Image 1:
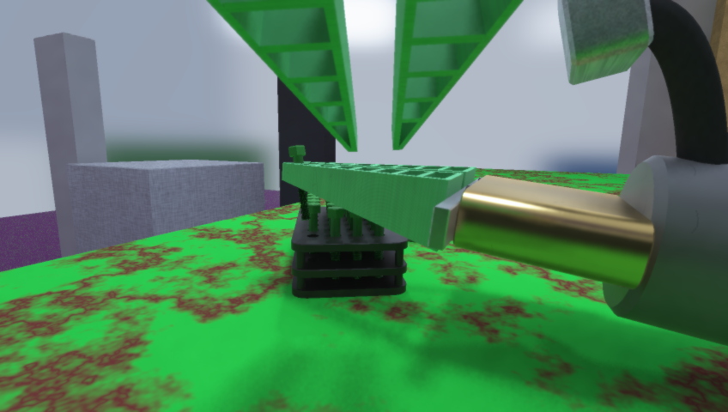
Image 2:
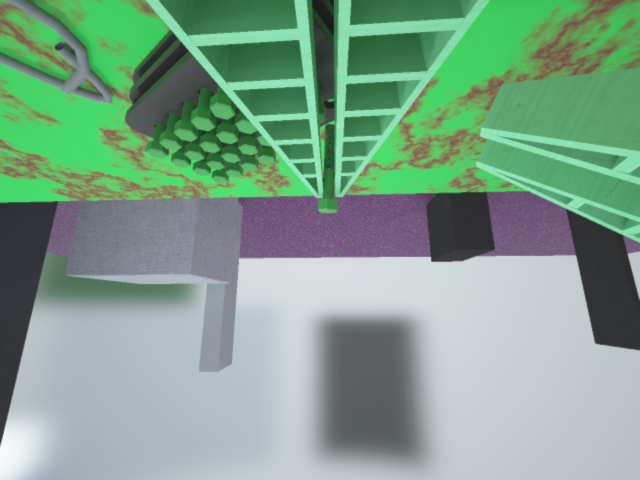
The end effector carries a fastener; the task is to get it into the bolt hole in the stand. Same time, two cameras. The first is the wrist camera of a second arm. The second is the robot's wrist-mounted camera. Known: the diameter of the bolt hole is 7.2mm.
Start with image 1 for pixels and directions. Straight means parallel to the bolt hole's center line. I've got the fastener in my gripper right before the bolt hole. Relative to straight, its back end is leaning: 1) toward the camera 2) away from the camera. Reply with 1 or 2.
2
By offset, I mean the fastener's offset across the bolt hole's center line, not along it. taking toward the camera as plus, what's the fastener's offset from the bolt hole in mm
-3 mm
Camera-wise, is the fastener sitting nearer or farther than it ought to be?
farther
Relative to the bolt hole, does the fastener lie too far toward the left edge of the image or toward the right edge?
It lies too far toward the left edge.
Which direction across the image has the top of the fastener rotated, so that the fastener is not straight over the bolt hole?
Left
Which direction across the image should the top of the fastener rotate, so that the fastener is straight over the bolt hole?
Right
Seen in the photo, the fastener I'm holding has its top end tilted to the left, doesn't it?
Yes
